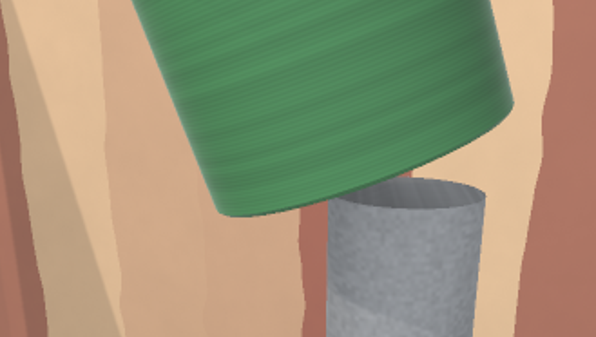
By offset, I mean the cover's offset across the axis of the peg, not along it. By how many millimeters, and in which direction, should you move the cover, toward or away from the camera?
8 mm away from the camera
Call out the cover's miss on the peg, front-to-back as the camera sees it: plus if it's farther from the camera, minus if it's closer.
-8 mm
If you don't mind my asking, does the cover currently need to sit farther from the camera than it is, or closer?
farther
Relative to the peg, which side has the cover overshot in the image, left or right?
Left
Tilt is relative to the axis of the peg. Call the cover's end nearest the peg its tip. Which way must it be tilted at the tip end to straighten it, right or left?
left
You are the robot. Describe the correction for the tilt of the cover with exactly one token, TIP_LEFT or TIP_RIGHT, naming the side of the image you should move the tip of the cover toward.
TIP_LEFT
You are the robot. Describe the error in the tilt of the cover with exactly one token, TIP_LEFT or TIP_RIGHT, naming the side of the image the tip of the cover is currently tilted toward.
TIP_RIGHT
